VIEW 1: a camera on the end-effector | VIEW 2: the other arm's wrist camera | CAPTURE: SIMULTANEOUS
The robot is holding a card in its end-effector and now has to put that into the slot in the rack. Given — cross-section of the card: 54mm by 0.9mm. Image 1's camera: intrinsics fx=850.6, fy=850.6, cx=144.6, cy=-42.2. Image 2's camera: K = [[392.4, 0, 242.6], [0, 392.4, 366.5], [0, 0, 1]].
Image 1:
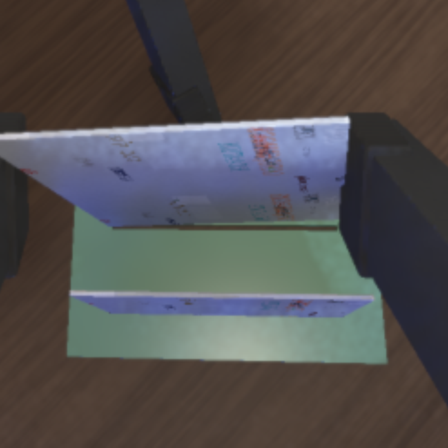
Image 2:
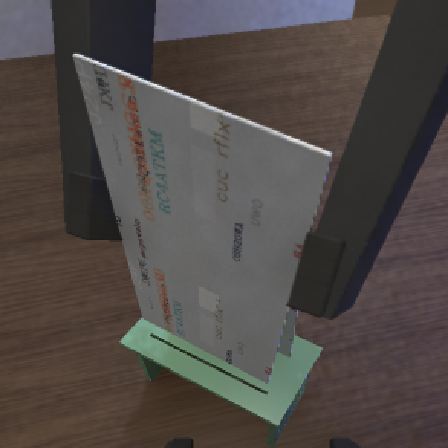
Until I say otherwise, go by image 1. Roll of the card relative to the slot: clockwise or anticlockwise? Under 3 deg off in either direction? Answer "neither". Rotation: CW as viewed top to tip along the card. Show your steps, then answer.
Across its tip, its midline runs from (114, 224) to (334, 218)
Matched to the slot, that would run from (114, 222) to (335, 220)
So it's rolled about 1° anticlockwise
So: neither
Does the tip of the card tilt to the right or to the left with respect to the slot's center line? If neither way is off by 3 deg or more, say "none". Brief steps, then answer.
Tip at (222, 221)
50 mm back along its center line: (191, 178)
If it were straight, that would be at (216, 177)
The difference has a component of 25.0 px to the left
At about 5.57 px/mm, that's 25.0 / 5.57 = 4.5 mm
Its top leans asin(4.5 / 50) = 5° that way, so its tip points to the right
So: right
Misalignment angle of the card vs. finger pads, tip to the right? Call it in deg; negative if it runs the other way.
11
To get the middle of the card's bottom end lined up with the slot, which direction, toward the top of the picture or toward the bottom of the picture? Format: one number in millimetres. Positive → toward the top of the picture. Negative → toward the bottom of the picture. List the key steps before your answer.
Tip at (222, 221), slot at (223, 227)
Gap along the axis ≈ 9.2 mm
Pushed straight in, it lands at (223, 227)
Its miss has a component of 0.0 px toward the top of the picture
Scale that way ≈ 4.3 px/mm
Offset = 0.0 / 4.3 = 0.0 mm
So: 0.0
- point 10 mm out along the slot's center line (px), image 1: (222, 220)
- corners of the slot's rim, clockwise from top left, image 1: (115, 223), (332, 225), (333, 230), (115, 229)
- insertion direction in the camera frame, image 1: [0.10, 0.43, 0.90]
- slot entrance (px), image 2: (206, 362)
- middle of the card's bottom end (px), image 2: (203, 349)
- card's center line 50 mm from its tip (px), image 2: (199, 249)
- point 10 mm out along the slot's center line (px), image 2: (203, 348)
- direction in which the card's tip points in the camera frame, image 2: [-0.07, 0.48, 0.88]
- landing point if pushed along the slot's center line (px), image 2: (206, 362)
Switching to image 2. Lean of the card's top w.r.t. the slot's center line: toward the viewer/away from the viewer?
toward
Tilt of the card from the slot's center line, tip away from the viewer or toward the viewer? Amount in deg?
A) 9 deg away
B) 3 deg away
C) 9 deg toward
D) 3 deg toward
B
